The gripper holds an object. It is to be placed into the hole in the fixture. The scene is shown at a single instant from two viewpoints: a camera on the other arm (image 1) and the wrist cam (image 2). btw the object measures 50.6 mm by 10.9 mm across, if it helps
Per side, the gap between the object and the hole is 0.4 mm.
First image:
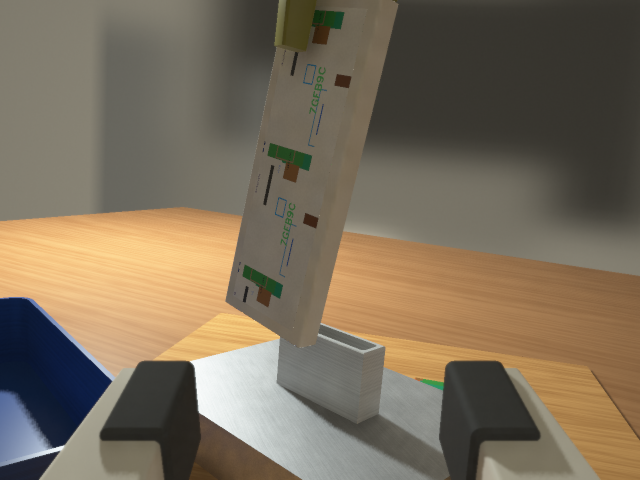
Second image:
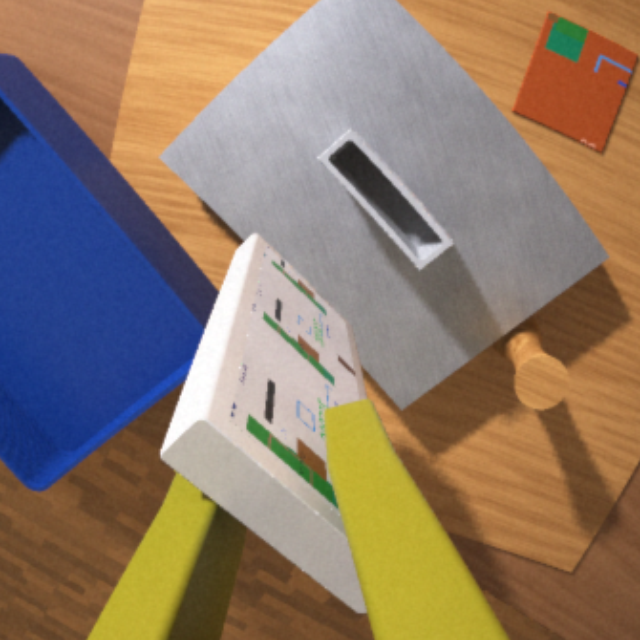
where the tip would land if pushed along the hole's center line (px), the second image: (301, 281)
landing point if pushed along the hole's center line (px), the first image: (265, 352)

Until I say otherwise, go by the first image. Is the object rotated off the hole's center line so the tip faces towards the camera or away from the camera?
away
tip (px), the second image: (295, 290)
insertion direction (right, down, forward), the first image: [-0.08, 0.98, 0.16]
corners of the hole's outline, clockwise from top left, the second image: (326, 158), (350, 138), (444, 243), (420, 262)
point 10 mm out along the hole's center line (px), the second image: (386, 202)
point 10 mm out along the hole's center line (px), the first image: (332, 313)

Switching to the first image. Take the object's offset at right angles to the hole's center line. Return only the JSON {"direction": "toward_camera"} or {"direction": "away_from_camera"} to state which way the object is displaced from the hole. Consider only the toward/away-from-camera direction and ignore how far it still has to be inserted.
{"direction": "toward_camera"}

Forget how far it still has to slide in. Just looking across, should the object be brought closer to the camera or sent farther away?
farther away
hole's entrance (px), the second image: (386, 200)

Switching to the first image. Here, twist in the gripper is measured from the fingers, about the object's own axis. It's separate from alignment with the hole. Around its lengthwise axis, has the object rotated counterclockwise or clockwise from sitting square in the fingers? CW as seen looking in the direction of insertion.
counterclockwise
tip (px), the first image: (268, 321)
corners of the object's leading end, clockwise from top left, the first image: (223, 301), (242, 299), (317, 344), (298, 348)

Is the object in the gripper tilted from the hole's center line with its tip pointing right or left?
left
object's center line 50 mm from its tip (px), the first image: (292, 212)
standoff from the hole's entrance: 14 mm
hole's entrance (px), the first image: (331, 333)

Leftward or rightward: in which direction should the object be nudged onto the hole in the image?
Rightward
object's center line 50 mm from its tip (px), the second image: (294, 340)

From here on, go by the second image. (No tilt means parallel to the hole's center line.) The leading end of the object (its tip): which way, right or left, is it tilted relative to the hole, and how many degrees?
Left, 8°

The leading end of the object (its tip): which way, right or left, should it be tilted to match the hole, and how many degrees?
Right, 8°

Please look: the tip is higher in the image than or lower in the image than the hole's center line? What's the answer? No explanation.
lower
